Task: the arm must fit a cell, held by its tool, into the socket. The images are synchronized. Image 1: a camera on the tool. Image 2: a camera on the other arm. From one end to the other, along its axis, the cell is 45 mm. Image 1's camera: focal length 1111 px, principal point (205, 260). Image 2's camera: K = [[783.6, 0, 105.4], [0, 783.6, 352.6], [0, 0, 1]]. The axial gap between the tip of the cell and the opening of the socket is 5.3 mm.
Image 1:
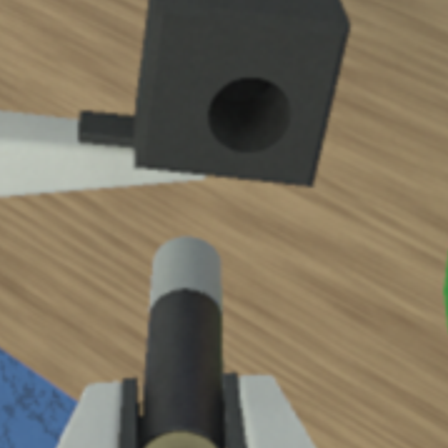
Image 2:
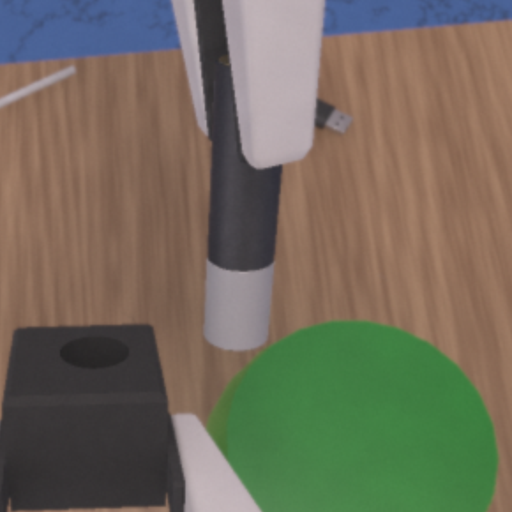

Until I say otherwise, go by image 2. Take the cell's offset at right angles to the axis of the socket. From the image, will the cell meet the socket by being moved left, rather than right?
Yes

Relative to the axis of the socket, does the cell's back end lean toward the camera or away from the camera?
toward

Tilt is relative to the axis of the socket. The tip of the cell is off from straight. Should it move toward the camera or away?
toward

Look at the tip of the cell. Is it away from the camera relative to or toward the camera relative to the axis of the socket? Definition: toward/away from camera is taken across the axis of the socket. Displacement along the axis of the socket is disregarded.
toward

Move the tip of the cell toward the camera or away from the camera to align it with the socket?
away
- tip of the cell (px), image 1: (187, 264)
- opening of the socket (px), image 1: (249, 115)
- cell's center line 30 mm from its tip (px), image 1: (183, 388)
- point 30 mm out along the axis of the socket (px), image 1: (268, 224)
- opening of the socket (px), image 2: (94, 351)
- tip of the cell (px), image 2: (235, 336)
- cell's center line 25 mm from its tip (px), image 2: (244, 191)
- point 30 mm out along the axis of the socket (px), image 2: (90, 183)
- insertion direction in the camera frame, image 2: [0.01, 0.89, 0.47]
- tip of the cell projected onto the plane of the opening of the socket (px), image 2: (233, 364)
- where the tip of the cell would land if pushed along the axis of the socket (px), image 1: (186, 245)

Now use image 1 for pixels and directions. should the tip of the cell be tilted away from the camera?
no

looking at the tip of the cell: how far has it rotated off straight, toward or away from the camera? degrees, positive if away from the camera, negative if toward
+1.7°
